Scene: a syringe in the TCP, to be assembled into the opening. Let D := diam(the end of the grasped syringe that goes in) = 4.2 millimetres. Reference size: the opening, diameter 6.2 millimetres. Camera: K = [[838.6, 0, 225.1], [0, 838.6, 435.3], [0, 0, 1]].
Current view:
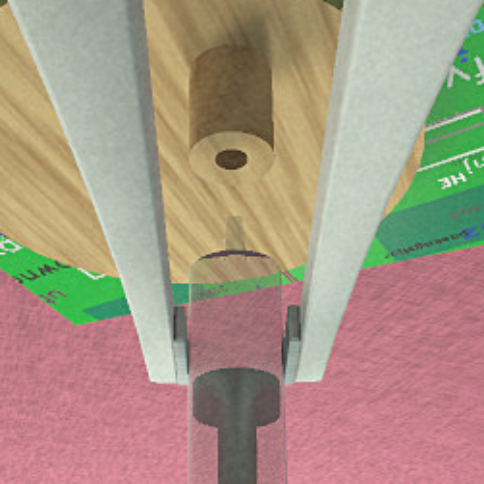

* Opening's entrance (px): (231, 159)
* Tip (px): (234, 220)
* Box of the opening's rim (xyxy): [214, 149, 248, 169]
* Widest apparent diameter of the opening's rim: 33 px
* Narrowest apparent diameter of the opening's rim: 21 px
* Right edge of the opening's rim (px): (248, 159)
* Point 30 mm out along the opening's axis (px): (233, 305)
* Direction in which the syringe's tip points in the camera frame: [-0.01, -0.95, 0.31]
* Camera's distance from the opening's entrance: 16.4 cm
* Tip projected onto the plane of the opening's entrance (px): (234, 190)
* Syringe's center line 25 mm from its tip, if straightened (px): (235, 337)

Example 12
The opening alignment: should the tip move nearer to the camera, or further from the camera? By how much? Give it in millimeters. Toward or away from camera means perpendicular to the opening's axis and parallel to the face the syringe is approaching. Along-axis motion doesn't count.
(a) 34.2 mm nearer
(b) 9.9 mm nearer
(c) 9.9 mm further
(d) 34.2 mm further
b

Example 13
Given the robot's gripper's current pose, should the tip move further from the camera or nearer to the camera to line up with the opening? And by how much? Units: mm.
9.9 mm nearer
